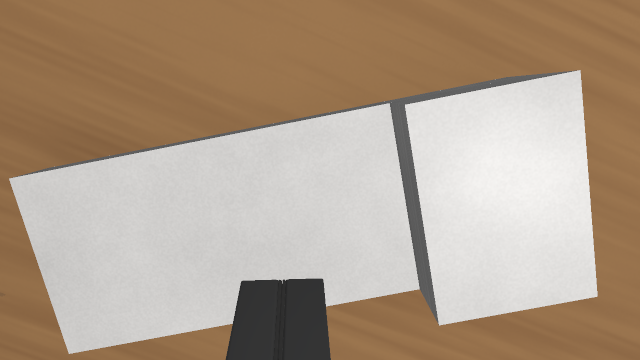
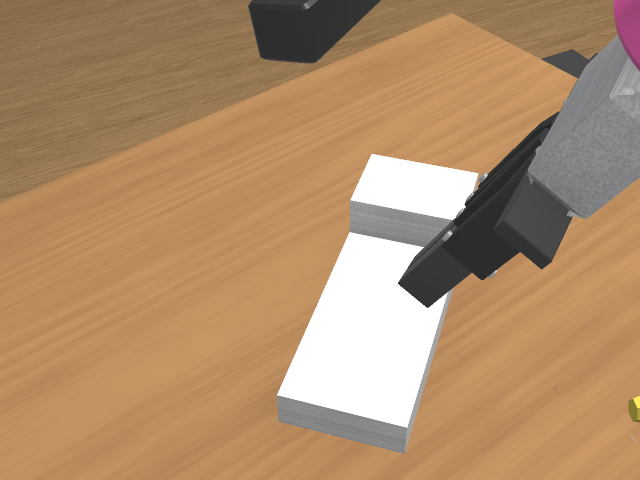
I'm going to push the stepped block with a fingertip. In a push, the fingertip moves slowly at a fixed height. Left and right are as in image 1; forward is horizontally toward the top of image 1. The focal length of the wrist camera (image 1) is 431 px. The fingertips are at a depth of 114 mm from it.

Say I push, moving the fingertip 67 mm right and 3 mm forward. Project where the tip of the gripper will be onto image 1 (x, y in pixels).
(536, 289)

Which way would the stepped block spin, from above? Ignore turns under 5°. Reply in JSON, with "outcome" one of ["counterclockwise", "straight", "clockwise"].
{"outcome": "counterclockwise"}

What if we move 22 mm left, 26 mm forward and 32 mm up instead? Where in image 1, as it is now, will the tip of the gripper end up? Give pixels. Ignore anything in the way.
(145, 249)
